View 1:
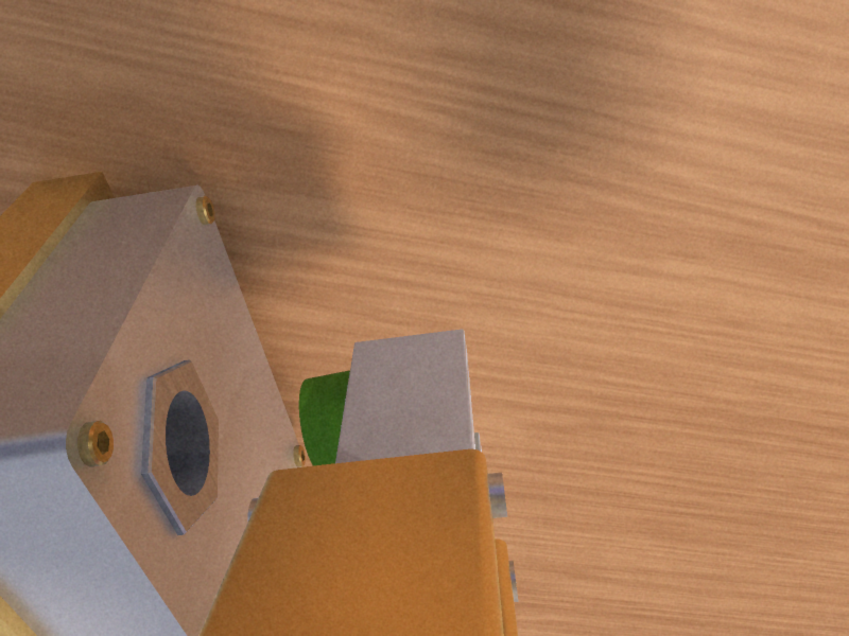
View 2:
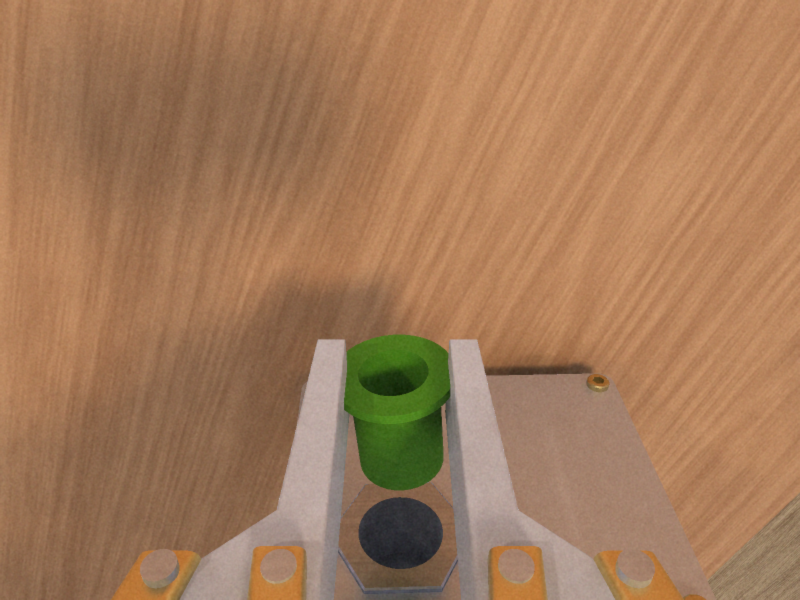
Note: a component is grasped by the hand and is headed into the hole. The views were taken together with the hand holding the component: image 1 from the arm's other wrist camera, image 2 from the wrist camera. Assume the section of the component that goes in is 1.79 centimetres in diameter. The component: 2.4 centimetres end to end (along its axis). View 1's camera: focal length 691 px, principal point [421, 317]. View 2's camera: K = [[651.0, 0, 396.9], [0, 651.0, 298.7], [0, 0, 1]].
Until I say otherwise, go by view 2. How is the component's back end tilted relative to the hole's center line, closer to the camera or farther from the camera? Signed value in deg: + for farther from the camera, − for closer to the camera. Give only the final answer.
0
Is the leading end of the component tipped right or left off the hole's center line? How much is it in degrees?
4 degrees right
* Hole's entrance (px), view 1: [189, 442]
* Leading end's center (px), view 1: [315, 425]
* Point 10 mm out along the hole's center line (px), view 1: [240, 435]
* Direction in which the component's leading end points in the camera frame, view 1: [-0.97, 0.20, 0.11]
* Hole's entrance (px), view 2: [400, 531]
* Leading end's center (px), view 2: [401, 457]
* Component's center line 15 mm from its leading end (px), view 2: [396, 405]
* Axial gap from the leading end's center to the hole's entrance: 24.5 mm
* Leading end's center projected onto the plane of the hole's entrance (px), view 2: [401, 530]
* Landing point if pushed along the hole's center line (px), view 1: [189, 442]
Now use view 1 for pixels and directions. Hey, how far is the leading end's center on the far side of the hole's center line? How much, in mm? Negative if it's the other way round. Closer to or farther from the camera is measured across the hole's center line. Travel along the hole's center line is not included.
0.4
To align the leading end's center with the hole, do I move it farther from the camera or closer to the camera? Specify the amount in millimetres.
0.4 mm closer
